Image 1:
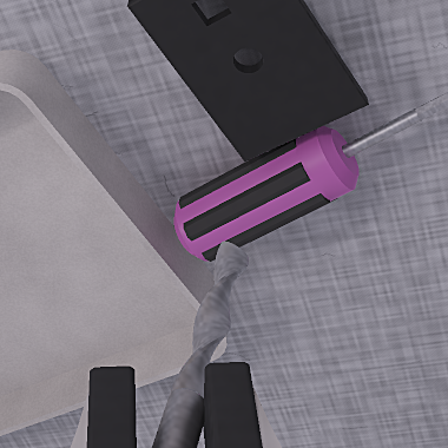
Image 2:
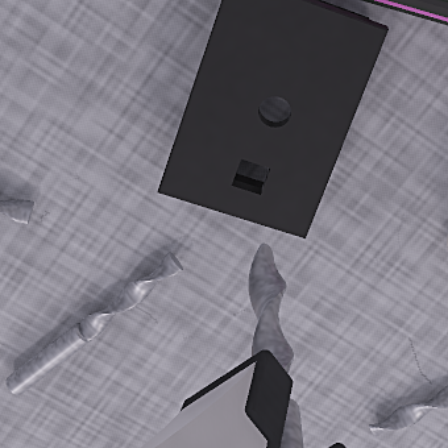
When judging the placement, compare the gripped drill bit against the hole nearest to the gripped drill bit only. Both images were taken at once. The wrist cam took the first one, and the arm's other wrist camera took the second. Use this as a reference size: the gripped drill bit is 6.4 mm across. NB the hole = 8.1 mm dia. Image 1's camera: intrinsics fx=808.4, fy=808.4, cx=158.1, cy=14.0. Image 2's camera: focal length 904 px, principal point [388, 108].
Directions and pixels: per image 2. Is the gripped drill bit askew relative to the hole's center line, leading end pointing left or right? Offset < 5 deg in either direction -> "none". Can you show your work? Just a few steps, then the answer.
Leading end at [265, 257]
20 mm back along its center line: [271, 338]
If it were straight, that would be at [257, 321]
The difference has a component of 16.2 px right
At about 6.55 px/mm, that's 16.2 / 6.55 = 2.5 mm
Its back end leans asin(2.5 / 20) = 7° that way, so its leading end points left
Final answer: Left
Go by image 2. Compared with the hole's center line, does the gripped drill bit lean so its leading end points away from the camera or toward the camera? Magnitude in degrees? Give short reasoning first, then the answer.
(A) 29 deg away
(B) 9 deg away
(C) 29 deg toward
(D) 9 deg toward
If it were straight, the gripped drill bit would be seen about 29° from end-on
It's seen about 38° from end-on
Its back end leans 38 - 29 = 9° away from the camera, so its leading end points toward the camera
Final answer: D
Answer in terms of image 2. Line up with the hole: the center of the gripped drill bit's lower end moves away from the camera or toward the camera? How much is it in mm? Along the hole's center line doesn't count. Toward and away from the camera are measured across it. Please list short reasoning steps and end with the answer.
Image 2: leading end at [265, 257], hole at [274, 112]
Image 1: leading end at [235, 251], hole at [248, 60]
Let g be the gap along the axis, d the offset away from image 2's camera, and s the offset to the right in image 2
s ≈ 2.0 mm
In image 2 it looks 25.2 mm out along the axis: 0.34 g + 0.94 d - 0.01 s = 25.2
In image 1 it looks 36.9 mm out along the axis: 0.52 g - 0.62 d + 0.58 s = 36.9
Solving: g = 70.4 mm, d = 1.4 mm
Final answer: Toward, 1.4 mm
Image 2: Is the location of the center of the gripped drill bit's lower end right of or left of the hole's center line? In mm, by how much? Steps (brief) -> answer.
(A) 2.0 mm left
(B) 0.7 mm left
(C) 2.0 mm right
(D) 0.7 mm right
Leading end at [265, 257], hole at [274, 112]
Gap along the axis ≈ 70.4 mm
Pushed straight in, it lands at [282, 119]
Its miss has a component of 8.3 px right
Scale that way ≈ 4.09 px/mm
Offset = 8.3 / 4.09 = 2.0 mm
Final answer: C
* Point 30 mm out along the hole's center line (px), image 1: [248, 126]
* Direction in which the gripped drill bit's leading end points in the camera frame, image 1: [0.29, -0.44, 0.85]
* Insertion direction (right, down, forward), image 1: [0.10, -0.47, 0.88]
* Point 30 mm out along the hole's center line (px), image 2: [268, 158]
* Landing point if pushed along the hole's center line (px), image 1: [238, 61]
